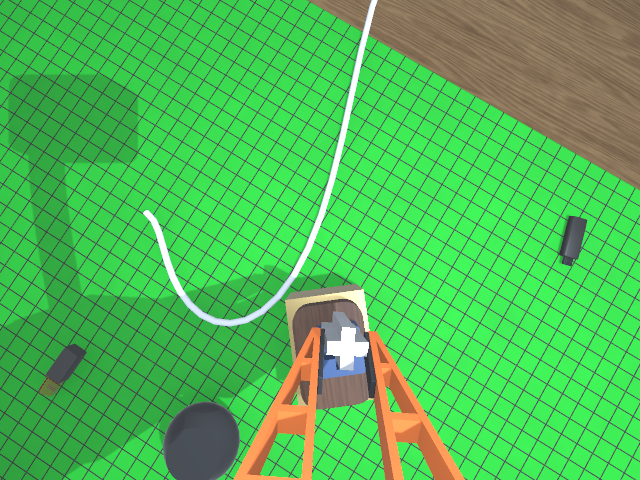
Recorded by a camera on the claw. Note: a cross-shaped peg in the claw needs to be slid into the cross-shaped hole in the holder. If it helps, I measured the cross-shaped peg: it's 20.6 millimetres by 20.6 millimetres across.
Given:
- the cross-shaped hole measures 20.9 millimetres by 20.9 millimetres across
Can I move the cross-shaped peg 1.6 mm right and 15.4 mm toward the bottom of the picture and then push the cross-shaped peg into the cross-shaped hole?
No. Swing the cross-shaped peg's tail end 4° left, pivoting on its leading end. Turn it 11° counterclockwise, as seen from its tail end. Then make that move, and push it straight in.
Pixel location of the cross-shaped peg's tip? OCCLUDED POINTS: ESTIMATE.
[337, 328]
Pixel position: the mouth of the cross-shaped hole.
[339, 352]
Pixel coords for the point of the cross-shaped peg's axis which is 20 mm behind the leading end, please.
[341, 336]
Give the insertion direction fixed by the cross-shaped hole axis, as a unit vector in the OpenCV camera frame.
[0.01, 0.07, 1.00]
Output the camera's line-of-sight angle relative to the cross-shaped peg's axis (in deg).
14
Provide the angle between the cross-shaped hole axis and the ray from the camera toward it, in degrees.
17
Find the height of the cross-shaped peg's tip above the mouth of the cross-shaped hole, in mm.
0.8
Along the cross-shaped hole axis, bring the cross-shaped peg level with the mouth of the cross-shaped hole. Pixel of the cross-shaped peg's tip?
[337, 327]
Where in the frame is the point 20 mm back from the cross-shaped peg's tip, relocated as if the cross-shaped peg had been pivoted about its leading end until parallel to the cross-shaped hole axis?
[339, 336]
